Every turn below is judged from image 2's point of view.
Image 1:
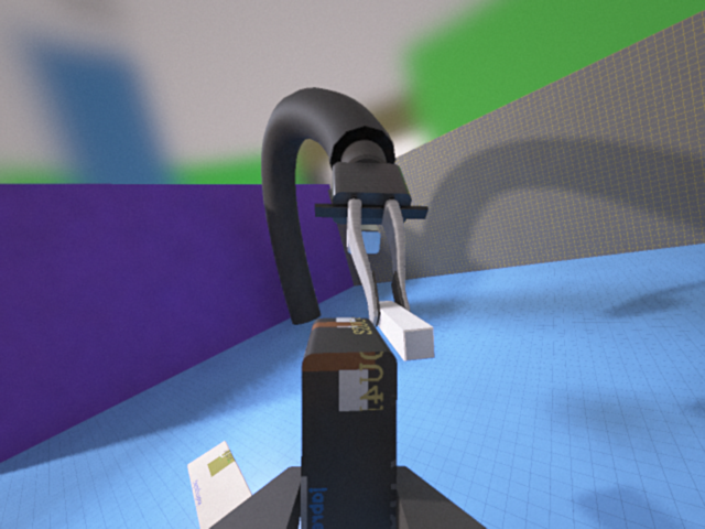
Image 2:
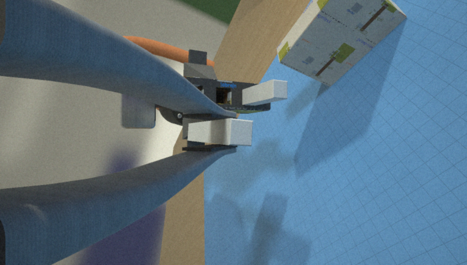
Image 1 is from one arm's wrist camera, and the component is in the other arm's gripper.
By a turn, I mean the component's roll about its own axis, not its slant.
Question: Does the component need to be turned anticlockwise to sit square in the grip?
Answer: yes
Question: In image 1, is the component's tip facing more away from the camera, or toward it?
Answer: toward
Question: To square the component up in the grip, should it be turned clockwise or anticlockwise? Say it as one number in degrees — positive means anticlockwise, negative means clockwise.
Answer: 4
